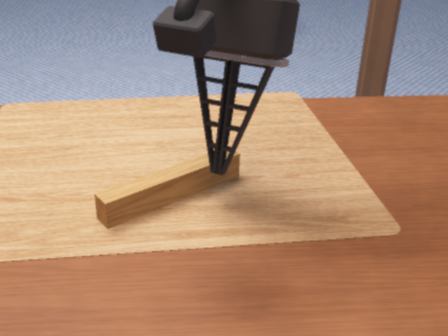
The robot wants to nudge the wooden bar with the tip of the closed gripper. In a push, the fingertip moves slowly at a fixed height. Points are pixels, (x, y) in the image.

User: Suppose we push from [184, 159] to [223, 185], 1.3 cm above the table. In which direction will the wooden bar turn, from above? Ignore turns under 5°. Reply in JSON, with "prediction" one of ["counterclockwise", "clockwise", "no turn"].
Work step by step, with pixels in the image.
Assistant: In the image, it goes mostly right.
The center of mass is at [172, 184].
The push's line passes above the center of mass.
Pushing right, above the center of mass, turns it clockwise.
Answer: {"prediction": "clockwise"}
